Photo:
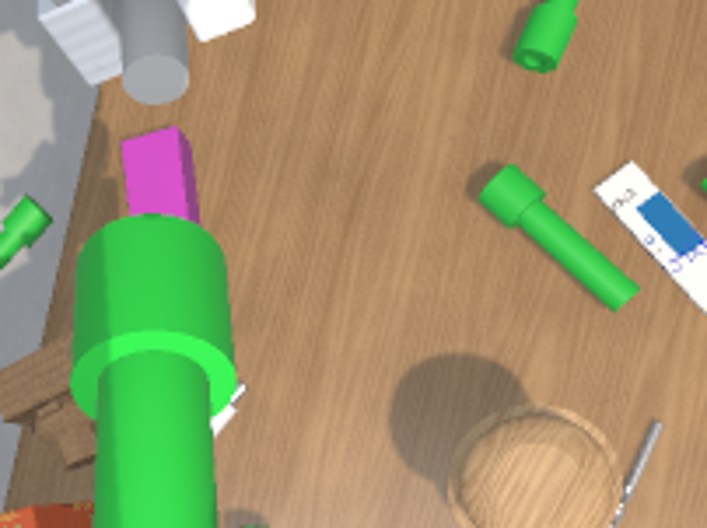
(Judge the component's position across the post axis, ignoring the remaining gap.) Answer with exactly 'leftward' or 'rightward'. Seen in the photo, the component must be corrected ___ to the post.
rightward
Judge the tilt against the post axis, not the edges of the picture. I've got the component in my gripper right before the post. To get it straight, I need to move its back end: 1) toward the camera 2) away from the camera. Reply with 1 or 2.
2
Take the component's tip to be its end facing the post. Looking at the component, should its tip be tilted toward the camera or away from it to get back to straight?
toward
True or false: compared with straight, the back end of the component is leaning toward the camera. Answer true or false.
true
